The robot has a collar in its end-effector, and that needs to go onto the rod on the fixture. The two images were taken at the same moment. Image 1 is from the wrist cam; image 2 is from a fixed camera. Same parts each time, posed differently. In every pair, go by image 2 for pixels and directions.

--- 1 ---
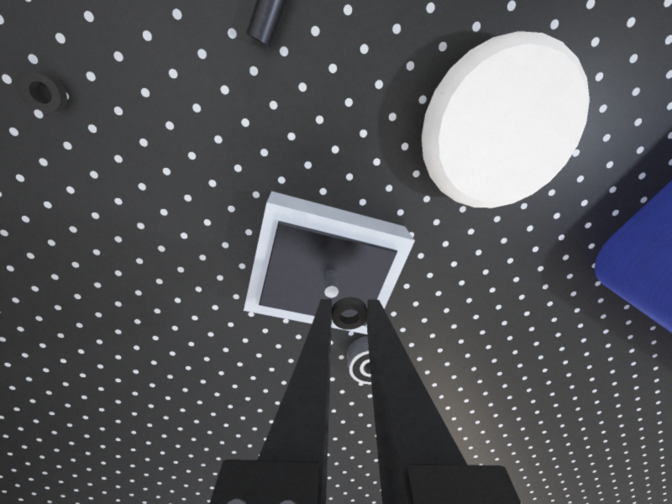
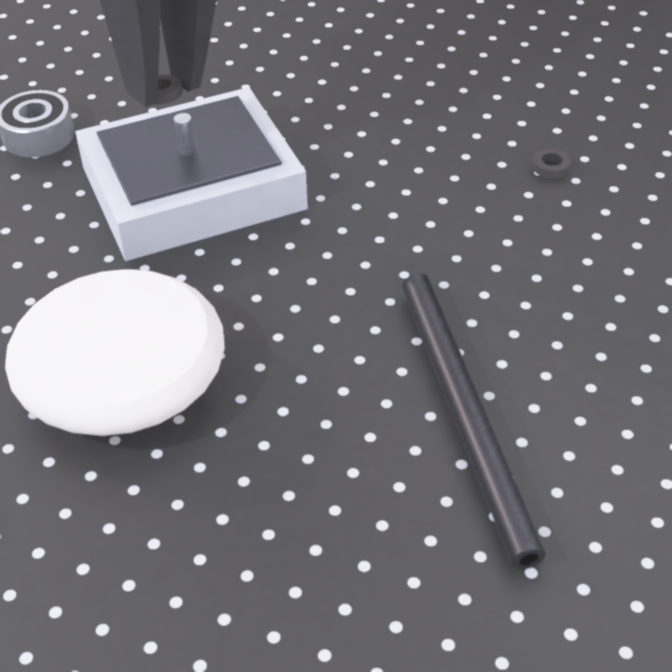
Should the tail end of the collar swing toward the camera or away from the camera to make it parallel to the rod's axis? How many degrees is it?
Toward, 6°
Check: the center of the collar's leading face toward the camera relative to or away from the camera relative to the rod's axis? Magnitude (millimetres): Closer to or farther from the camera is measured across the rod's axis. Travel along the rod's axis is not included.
Toward, 2.9 mm
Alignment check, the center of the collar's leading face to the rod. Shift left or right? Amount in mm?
Right, 5.7 mm
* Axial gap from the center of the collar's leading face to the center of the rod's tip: 12.7 mm

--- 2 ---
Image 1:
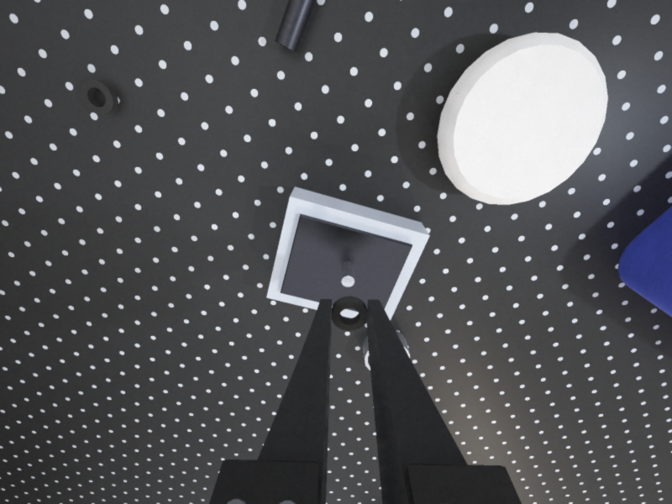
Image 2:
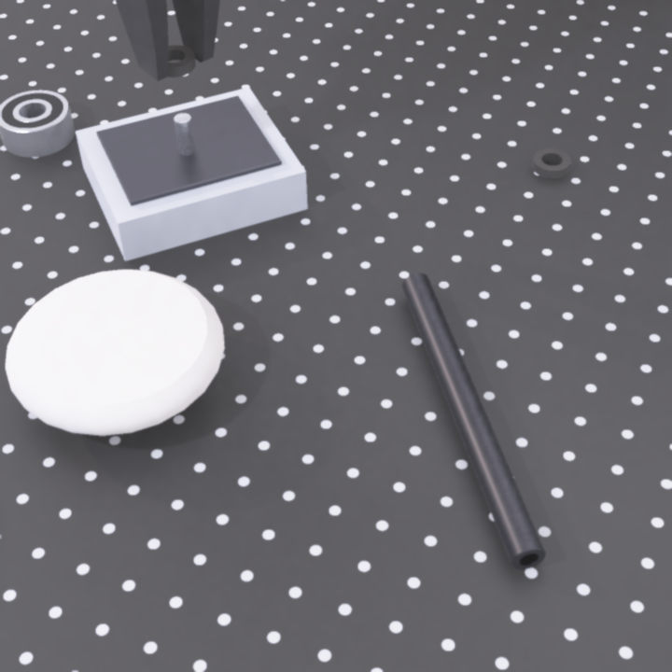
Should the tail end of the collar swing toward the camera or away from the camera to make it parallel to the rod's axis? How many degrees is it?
0°
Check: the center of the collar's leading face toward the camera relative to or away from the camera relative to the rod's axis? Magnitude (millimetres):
0.0 mm
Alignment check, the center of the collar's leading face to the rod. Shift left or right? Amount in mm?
0.0 mm
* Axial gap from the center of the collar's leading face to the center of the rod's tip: 21.6 mm

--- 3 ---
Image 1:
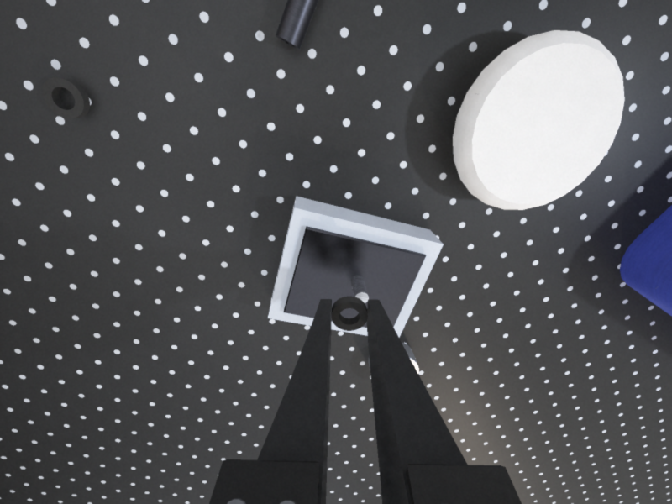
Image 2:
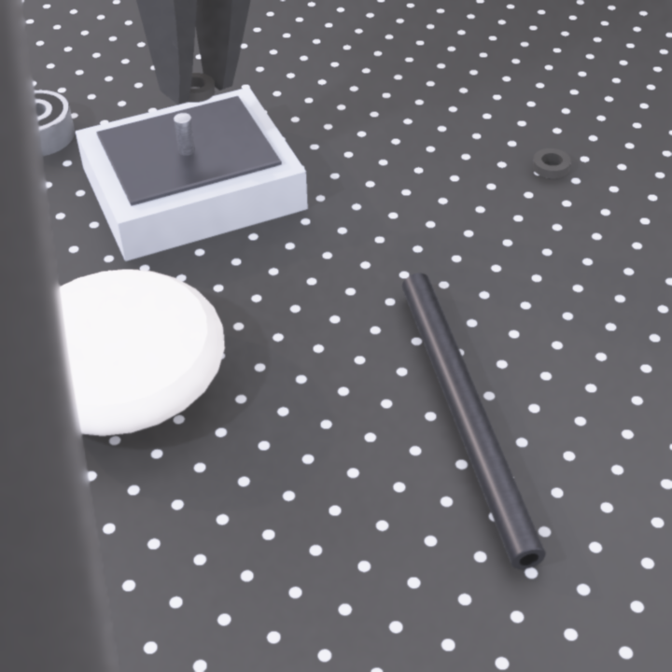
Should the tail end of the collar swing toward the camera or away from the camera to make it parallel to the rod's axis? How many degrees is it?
Toward, 3°
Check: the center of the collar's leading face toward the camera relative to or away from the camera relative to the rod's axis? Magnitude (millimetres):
Away, 3.0 mm
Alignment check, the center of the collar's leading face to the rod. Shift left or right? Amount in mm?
Left, 5.6 mm
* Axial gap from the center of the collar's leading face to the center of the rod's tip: 8.1 mm

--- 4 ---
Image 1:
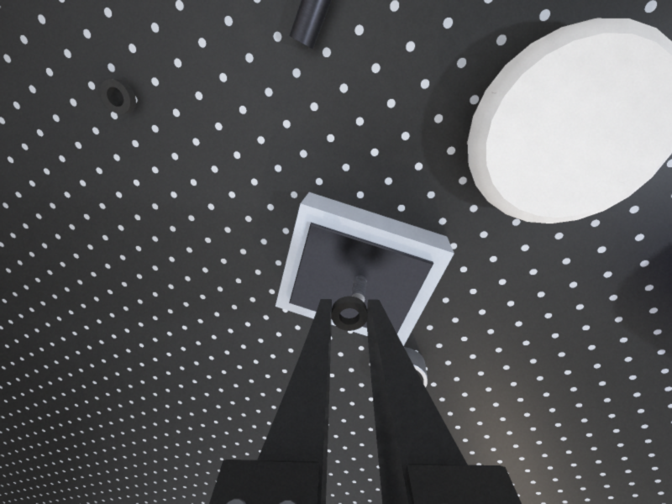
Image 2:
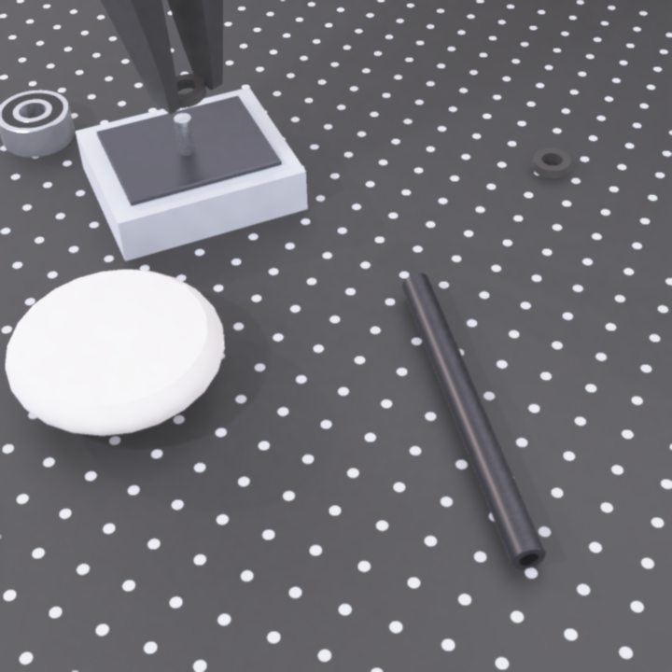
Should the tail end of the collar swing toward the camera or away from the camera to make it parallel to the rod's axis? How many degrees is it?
Away, 4°
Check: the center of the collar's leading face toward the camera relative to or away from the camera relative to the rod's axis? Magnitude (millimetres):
Away, 1.0 mm
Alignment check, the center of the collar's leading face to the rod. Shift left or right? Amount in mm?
Left, 2.6 mm
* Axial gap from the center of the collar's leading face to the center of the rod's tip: 8.6 mm

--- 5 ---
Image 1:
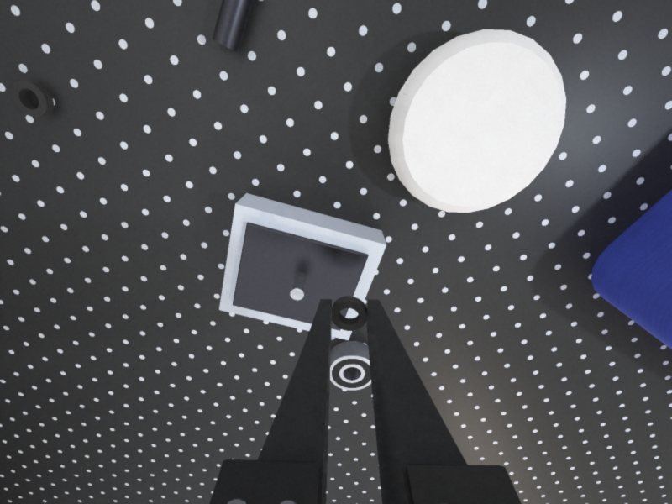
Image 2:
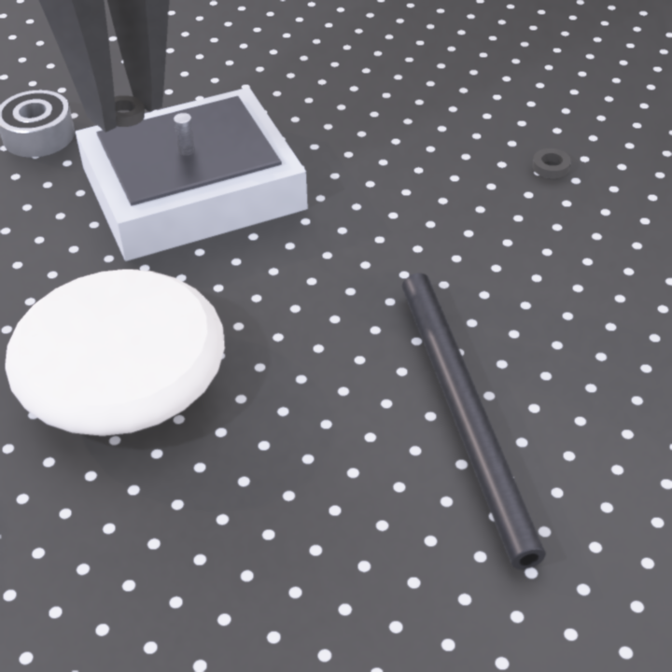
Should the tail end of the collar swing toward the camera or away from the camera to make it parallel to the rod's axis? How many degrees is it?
Toward, 3°
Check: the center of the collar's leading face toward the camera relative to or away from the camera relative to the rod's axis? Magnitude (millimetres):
Toward, 10.8 mm
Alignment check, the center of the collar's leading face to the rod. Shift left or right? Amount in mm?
Right, 20.2 mm
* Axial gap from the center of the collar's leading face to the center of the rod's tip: 11.2 mm
